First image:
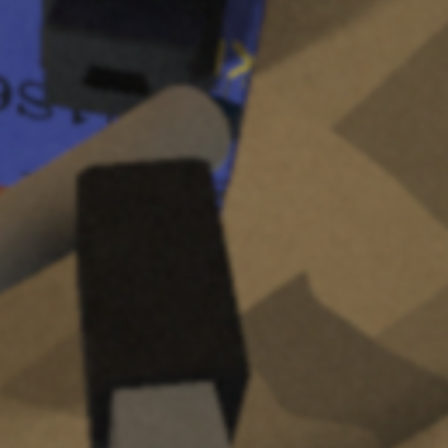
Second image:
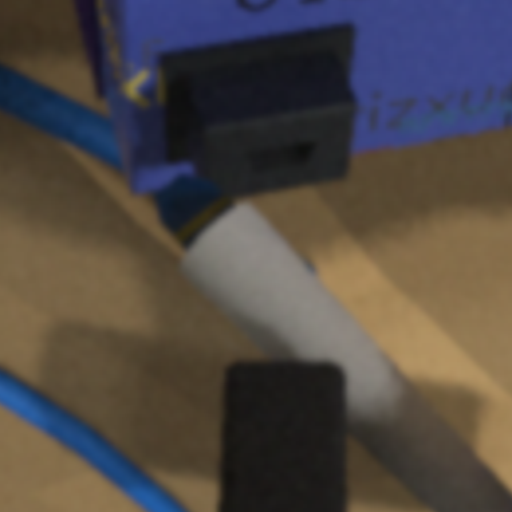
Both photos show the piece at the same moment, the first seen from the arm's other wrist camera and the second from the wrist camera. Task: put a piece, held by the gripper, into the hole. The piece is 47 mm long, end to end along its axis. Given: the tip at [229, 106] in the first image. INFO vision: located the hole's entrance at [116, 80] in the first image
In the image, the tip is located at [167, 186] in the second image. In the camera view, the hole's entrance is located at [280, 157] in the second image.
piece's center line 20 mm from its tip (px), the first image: [96, 187]
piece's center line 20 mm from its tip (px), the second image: [319, 345]
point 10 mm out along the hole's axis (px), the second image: [311, 240]
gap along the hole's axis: 1 mm
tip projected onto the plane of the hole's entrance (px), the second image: [164, 178]
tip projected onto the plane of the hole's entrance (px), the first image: [230, 99]

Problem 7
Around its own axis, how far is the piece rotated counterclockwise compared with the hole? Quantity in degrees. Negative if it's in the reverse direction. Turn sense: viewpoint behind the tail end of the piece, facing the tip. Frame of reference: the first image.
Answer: +5

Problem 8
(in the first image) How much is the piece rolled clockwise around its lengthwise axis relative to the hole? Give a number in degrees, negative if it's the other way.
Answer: -5

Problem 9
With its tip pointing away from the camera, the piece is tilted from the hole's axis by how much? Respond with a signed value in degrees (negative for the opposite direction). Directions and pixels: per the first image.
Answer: +14

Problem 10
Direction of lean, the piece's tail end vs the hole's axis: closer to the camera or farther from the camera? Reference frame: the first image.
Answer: closer

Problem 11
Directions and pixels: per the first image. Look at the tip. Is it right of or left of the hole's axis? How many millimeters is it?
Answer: 11 mm right

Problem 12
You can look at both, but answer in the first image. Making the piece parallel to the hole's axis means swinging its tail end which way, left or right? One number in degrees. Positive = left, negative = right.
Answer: -30
